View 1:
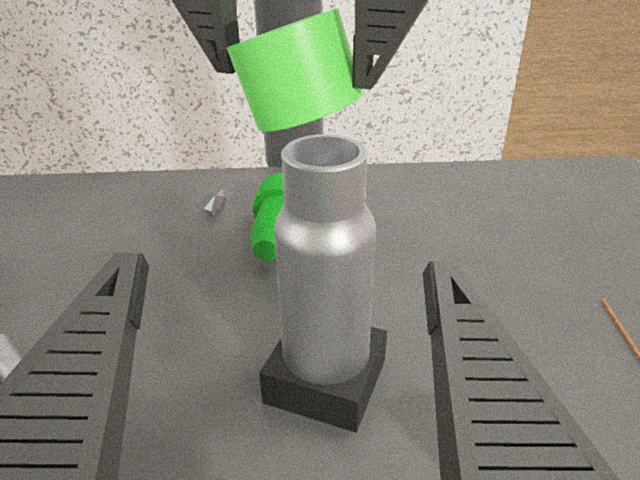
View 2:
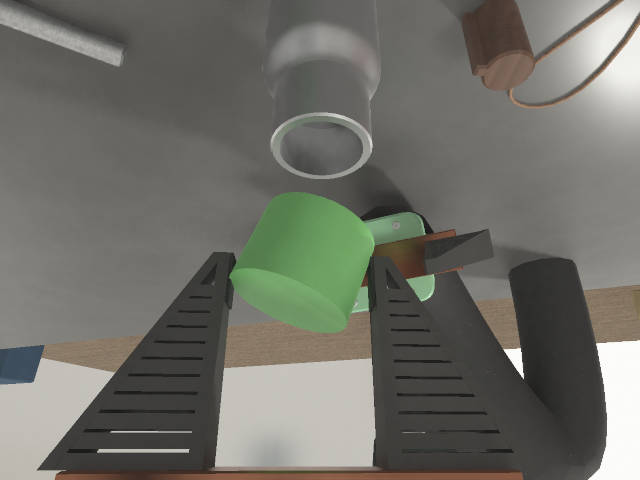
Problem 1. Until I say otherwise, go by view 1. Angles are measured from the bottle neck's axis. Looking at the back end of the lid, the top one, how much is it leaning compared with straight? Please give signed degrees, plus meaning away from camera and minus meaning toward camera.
+11°
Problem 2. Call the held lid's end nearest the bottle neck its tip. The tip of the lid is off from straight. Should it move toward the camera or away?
away
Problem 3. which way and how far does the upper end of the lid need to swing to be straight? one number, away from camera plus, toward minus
-11°
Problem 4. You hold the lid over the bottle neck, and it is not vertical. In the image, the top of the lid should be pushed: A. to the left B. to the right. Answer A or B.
B
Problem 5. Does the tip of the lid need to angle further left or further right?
Further left
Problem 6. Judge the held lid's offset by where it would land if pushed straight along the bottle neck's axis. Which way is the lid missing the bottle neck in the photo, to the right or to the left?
It's missing it to the left.
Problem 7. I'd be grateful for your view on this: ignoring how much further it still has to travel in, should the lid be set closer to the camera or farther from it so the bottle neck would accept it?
farther
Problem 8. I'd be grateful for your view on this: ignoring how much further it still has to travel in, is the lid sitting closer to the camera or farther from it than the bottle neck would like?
closer
